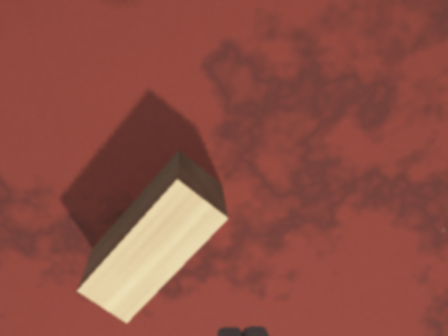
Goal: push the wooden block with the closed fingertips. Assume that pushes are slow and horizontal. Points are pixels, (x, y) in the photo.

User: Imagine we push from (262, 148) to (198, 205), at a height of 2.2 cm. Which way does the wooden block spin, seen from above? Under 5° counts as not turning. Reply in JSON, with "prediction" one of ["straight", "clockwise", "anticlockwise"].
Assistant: {"prediction": "straight"}
